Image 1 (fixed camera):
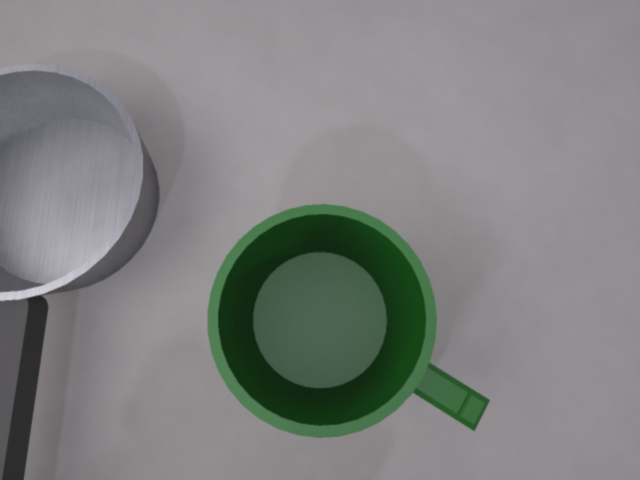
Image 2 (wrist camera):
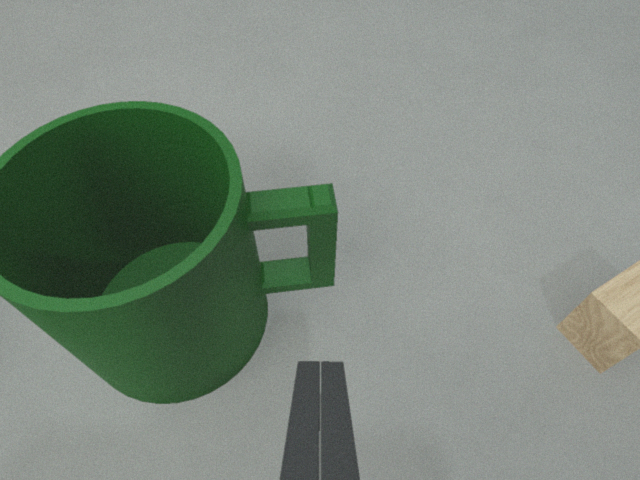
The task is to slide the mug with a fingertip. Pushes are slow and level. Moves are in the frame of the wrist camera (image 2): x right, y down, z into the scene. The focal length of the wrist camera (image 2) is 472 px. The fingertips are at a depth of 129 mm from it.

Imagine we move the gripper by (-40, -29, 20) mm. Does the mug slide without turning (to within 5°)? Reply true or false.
true
